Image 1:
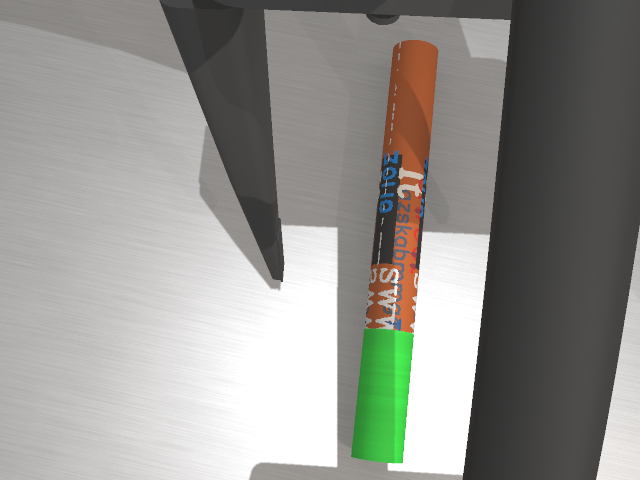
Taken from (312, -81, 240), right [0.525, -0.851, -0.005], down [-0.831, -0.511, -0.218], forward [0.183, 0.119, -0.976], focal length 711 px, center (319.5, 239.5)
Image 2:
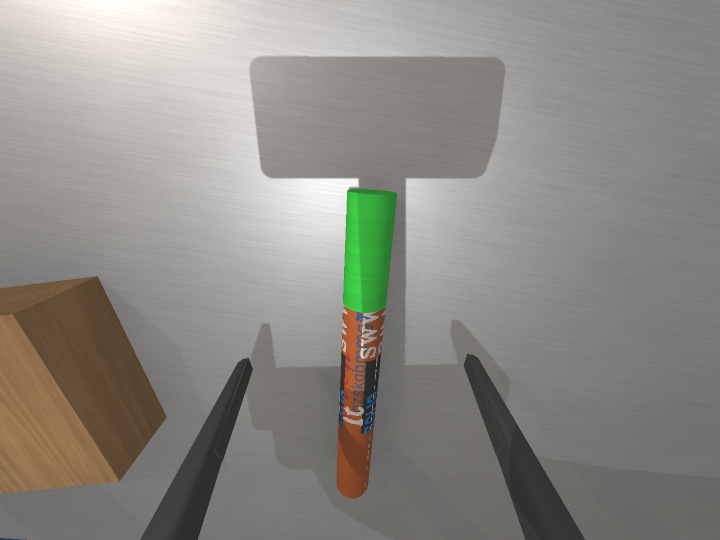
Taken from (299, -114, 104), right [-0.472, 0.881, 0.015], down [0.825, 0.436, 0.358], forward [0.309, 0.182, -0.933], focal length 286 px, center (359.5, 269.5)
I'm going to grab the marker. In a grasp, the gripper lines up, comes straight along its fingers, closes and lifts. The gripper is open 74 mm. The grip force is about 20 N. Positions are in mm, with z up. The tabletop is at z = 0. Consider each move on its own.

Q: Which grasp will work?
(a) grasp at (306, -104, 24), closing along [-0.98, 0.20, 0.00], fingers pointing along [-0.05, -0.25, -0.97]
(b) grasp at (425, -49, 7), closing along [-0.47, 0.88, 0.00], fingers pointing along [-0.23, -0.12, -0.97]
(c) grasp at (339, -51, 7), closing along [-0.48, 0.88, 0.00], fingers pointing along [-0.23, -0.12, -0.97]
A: (b)

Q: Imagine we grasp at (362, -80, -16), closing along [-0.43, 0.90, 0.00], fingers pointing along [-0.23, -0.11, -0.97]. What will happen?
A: A finger hits the table on the way in.

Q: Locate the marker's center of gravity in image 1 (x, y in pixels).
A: (397, 243)

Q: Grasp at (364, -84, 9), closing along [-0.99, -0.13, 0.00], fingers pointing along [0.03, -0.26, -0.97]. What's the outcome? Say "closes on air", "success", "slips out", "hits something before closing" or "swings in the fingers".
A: hits something before closing

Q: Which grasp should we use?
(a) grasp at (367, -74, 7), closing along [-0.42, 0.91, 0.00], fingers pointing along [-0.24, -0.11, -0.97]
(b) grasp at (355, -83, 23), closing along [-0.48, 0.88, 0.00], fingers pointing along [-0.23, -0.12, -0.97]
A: (a)

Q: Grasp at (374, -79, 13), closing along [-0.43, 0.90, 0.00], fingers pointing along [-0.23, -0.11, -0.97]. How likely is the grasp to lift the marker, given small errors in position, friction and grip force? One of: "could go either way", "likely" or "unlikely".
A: could go either way
